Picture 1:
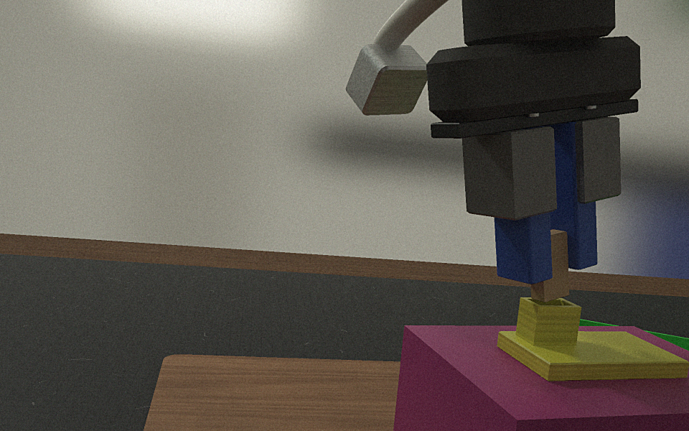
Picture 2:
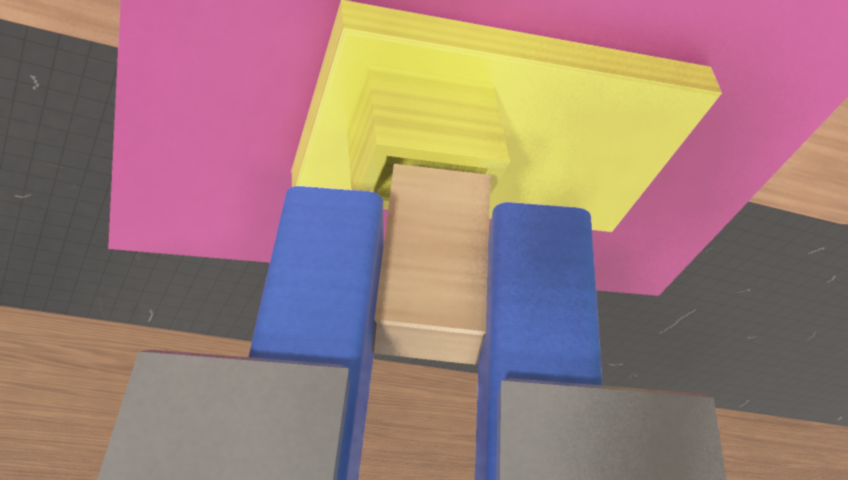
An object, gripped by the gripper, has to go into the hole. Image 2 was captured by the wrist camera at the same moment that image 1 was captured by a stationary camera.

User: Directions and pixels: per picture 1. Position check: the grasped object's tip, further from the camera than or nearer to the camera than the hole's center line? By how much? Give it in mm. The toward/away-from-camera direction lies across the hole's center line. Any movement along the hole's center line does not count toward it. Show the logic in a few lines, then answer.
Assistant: Picture 1: leading end at (550, 297), hole at (550, 302)
Picture 2: leading end at (439, 185), hole at (429, 184)
Let g be the gap along the axis, d the offset away from picture 1's camera, and s the offset to the right in picture 1
s ≈ -0.4 mm
In picture 1 it looks 2.1 mm out along the axis: 0.98 g + 0.22 d = 2.1
In picture 2 it looks 1.5 mm across the axis (right is positive): 0.84 d + 0.54 s = 1.5
Solving: g = 1.7 mm, d = 2.0 mm
=> 2.0 mm further
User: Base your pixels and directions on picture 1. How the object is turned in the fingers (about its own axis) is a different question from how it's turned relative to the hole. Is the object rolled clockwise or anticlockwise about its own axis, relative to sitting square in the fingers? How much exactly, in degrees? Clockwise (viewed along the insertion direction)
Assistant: 3° clockwise
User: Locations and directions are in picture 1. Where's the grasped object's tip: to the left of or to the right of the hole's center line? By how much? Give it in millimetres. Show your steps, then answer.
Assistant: Leading end at (550, 297), hole at (550, 302)
Gap along the axis ≈ 1.8 mm
Pushed straight in, it lands at (549, 301)
Its miss has a component of 0.9 px to the left
Scale that way ≈ 2.36 px/mm
Offset = 0.9 / 2.36 = 0.4 mm
=> 0.4 mm left
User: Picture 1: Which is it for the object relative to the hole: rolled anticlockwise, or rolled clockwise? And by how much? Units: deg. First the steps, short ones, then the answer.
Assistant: Across its leading end, its midline runs from (537, 300) to (562, 293)
Matched to the hole, that would run from (535, 300) to (564, 294)
So it's rolled about 12° anticlockwise
=> 12° anticlockwise
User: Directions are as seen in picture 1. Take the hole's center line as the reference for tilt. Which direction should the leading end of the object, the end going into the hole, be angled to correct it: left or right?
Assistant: left
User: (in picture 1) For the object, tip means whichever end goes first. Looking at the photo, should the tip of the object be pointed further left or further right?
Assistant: It should be pointed further left.
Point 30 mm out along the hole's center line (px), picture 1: (559, 235)
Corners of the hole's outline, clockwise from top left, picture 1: (528, 298), (560, 299), (573, 305), (540, 305)
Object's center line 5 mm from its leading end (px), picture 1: (549, 286)
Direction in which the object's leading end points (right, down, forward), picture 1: [0.09, 0.98, 0.18]
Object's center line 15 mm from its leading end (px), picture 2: (433, 261)
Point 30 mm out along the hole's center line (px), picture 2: (453, 351)
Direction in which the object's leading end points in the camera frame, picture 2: [0.07, -0.77, 0.63]
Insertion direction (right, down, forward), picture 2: [-0.11, -0.81, 0.58]
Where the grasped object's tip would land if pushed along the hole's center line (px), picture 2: (438, 177)
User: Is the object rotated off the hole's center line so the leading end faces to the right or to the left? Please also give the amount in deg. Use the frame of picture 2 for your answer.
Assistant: 10° right
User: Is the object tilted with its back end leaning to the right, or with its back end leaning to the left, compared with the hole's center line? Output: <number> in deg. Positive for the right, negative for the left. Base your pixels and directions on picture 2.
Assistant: -10
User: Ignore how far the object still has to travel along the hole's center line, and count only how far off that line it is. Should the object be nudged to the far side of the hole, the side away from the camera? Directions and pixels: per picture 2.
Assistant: Yes
